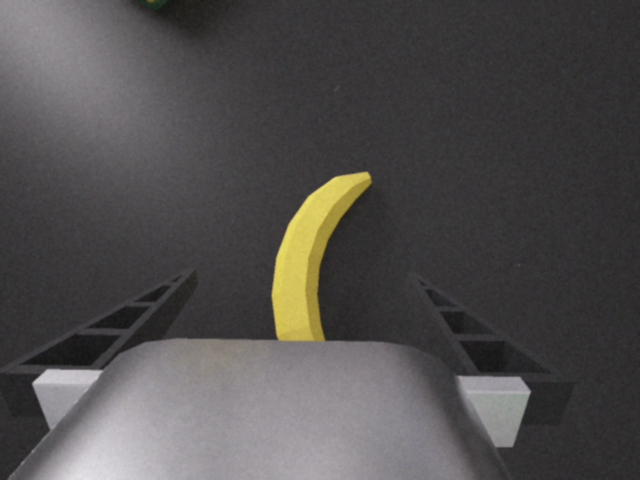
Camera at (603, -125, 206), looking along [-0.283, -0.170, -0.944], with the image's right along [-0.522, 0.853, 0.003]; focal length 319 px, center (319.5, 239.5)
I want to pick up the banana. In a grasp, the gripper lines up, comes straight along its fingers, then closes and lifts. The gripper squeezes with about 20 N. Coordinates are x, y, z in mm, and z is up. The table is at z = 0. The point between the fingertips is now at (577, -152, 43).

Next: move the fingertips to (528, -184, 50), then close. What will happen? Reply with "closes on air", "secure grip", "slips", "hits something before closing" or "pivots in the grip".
closes on air

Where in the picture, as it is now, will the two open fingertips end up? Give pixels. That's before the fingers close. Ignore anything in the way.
(203, 170) and (396, 173)

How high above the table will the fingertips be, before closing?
50 mm
